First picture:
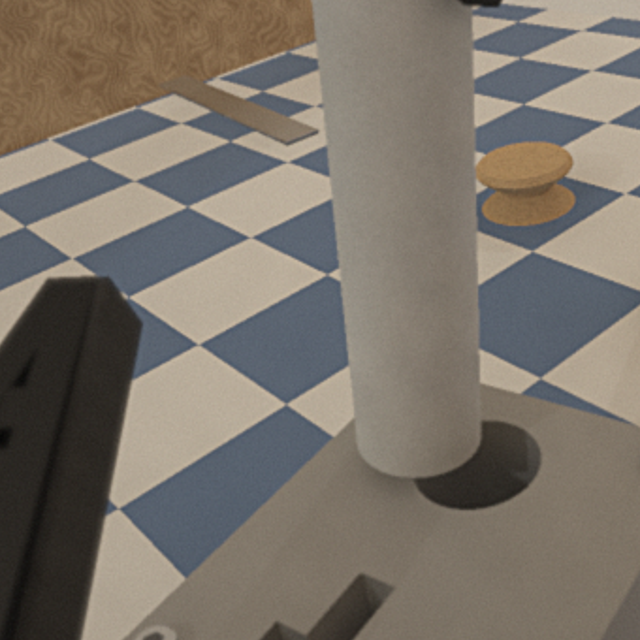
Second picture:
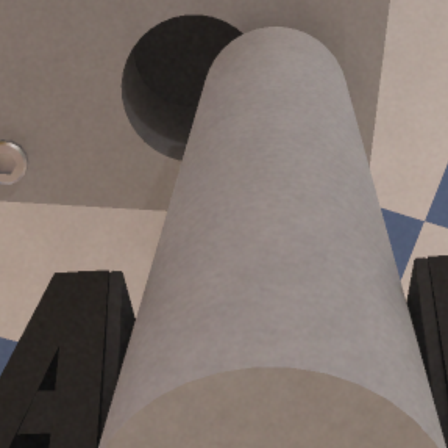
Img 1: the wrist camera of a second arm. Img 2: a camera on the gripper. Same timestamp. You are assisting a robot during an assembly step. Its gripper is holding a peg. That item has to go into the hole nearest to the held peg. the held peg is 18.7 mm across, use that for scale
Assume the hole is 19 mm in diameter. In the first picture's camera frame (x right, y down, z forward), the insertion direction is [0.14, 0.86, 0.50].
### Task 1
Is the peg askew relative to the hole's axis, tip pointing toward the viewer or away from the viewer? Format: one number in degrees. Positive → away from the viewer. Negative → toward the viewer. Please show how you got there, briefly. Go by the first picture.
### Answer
If it were straight, the peg would be seen about 51° from end-on
It's seen about 51° from end-on
Its back end leans 51 - 51 = 0°
So: 0
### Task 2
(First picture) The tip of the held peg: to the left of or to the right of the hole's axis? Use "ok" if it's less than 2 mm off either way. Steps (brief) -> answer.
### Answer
Tip at (419, 435), hole at (476, 462)
Gap along the axis ≈ 1.3 mm
Pushed straight in, it lands at (420, 442)
Its miss has a component of 50.8 px to the left
Scale that way ≈ 6.74 px/mm
Offset = 50.8 / 6.74 = 7.5 mm
So: left
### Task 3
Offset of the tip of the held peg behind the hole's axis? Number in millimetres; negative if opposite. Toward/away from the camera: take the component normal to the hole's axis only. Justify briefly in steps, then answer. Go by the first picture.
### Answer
Tip at (419, 435), hole at (476, 462)
Gap along the axis ≈ 1.3 mm
Pushed straight in, it lands at (420, 442)
Its miss has a component of 31.9 px away from the viewer
Scale that way ≈ 4.41 px/mm
Offset = 31.9 / 4.41 = 7.2 mm
So: 7.2
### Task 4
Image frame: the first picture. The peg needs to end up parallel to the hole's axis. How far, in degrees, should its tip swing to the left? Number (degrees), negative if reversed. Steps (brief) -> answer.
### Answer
Tip at (419, 435)
50 mm back along its center line: (400, 120)
If it were straight, that would be at (350, 127)
The difference has a component of 50.3 px to the right
At about 8.04 px/mm, that's 50.3 / 8.04 = 6.3 mm
Its back end leans asin(6.3 / 50) = 7° that way, so its tip points to the left
So: -7
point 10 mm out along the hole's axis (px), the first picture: (466, 409)
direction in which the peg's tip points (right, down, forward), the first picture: [0.01, 0.88, 0.48]
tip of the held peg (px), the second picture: (275, 100)
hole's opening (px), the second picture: (194, 90)
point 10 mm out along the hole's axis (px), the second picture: (196, 103)
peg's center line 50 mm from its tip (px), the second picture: (274, 245)
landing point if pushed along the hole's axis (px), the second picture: (274, 98)
